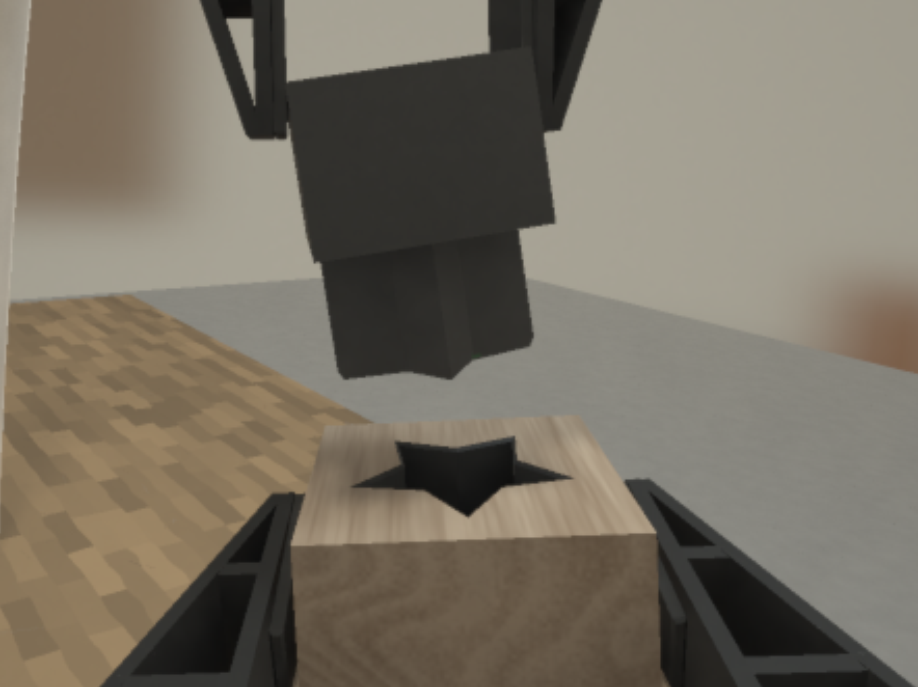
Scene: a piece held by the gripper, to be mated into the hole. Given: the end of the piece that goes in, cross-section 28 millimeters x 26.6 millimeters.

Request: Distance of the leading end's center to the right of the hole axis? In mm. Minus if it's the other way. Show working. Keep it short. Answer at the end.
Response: Leading end at (432, 356), hole at (459, 469)
Gap along the axis ≈ 16.4 mm
Pushed straight in, it lands at (438, 466)
Its miss has a component of 21.4 px left
Scale that way ≈ 6.91 px/mm
Offset = 21.4 / 6.91 = 3.1 mm
Final answer: -3.1

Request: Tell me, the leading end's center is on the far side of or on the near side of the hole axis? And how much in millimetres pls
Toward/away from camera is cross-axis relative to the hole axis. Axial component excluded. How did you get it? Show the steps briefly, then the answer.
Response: Leading end at (432, 356), hole at (459, 469)
Gap along the axis ≈ 16.4 mm
Pushed straight in, it lands at (438, 466)
Its miss has a component of 3.4 px to the far side
Scale that way ≈ 2.56 px/mm
Offset = 3.4 / 2.56 = 1.3 mm
Final answer: far side, 1.3 mm

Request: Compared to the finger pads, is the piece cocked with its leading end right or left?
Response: right

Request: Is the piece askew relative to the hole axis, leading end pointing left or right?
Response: right

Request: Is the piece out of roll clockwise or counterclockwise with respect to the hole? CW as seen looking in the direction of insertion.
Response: counterclockwise

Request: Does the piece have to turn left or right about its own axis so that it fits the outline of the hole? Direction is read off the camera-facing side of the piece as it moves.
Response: left
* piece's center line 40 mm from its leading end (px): (391, 80)
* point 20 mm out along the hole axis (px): (453, 332)
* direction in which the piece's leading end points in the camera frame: [0.15, 0.99, 0.07]
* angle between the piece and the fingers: 8 degrees
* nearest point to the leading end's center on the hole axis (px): (454, 357)
